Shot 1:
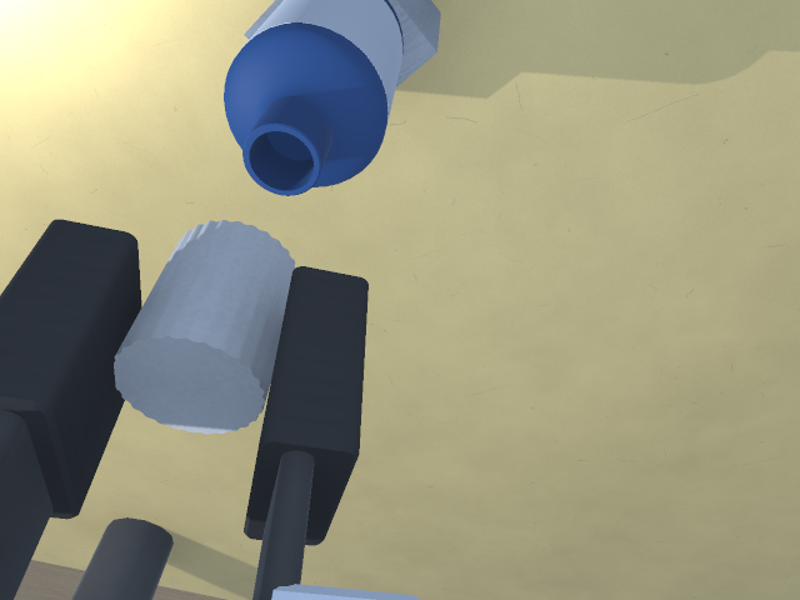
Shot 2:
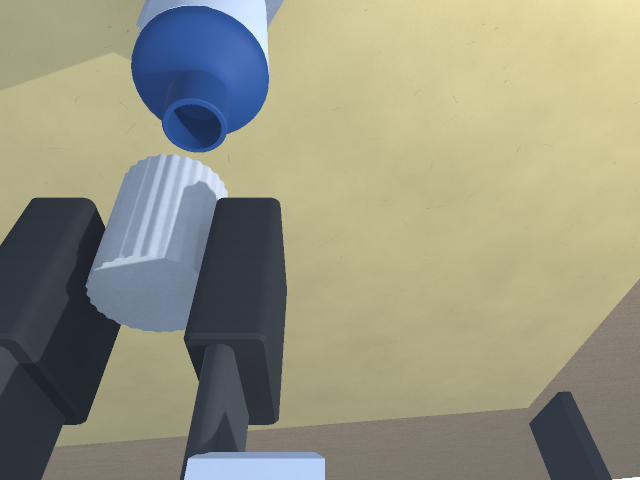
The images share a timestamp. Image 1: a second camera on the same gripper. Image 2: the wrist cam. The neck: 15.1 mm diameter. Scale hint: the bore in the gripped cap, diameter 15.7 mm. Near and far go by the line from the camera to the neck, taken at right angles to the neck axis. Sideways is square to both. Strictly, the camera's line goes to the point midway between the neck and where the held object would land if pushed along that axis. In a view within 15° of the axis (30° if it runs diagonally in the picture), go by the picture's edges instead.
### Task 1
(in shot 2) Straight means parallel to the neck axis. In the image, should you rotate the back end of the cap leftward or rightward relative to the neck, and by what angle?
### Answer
Rightward, 2.2°
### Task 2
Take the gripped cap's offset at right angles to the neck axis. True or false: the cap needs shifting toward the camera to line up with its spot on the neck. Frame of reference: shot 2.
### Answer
False
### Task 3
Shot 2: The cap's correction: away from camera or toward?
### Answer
Away from the camera.
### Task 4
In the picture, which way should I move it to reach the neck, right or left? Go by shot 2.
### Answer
right
